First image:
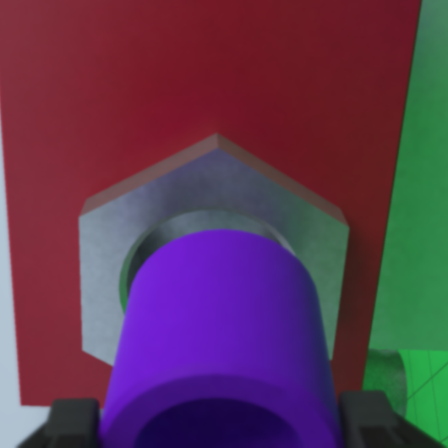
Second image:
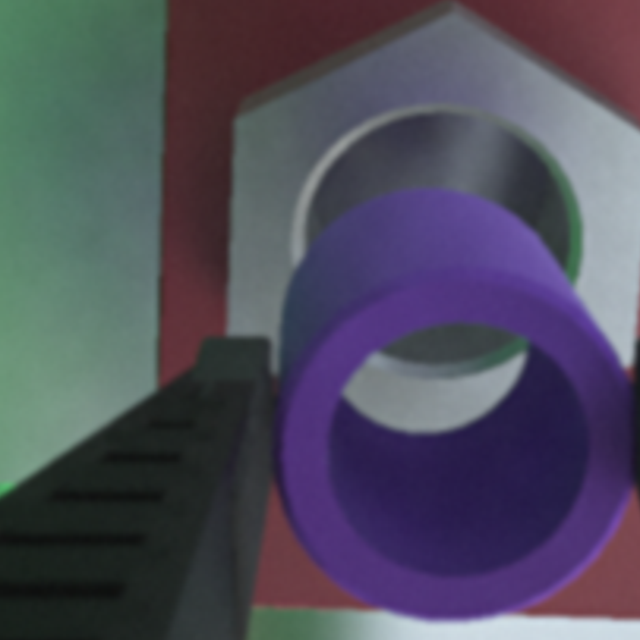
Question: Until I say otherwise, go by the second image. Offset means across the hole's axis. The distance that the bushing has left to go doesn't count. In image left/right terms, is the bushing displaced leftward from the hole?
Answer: Yes

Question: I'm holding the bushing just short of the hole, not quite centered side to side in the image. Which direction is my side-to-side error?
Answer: Leftward.

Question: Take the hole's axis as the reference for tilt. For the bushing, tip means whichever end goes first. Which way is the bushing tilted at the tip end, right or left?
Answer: Left

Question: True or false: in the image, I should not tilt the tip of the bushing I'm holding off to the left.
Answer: True

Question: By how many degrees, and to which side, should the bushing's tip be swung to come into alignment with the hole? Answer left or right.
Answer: 3 degrees, right

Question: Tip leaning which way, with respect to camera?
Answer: Away from the camera.

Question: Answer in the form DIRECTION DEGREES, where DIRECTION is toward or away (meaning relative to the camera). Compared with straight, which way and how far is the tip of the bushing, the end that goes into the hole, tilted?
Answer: away 6

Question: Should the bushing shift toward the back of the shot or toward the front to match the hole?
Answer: Toward the front

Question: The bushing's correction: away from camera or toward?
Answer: Toward the camera.
